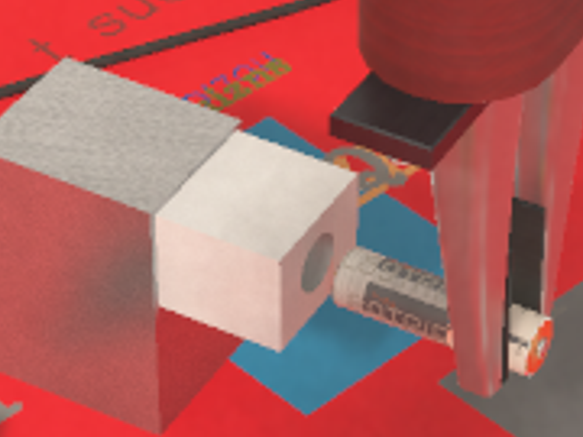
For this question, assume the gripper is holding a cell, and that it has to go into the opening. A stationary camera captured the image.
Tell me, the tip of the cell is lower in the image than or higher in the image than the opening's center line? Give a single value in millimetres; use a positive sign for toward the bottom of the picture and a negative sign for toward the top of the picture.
0.3
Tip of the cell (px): [346, 275]
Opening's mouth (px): [317, 262]
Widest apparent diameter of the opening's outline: 65 px
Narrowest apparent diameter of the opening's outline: 24 px
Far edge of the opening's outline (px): [329, 267]
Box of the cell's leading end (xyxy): [331, 245, 361, 304]
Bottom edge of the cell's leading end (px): [335, 304]
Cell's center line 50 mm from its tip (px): [540, 347]
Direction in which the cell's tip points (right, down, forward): [-0.91, -0.30, 0.27]
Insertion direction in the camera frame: [-0.91, -0.30, 0.27]
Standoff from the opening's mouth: 7.8 mm
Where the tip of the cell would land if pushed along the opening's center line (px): [317, 264]
